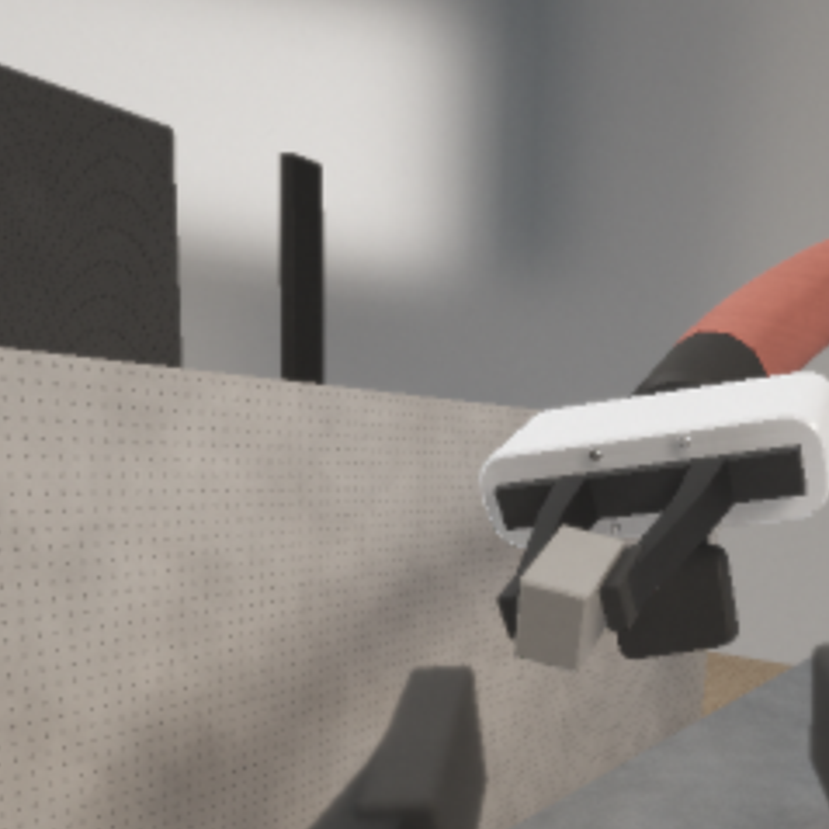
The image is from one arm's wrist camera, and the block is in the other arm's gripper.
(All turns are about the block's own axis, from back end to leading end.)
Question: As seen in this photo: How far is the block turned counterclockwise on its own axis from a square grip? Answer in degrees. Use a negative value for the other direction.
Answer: -22
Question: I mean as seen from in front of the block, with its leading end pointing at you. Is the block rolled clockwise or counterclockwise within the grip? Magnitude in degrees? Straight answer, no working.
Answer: 22° clockwise
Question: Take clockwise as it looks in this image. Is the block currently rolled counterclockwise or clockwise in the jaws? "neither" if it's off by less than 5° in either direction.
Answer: clockwise
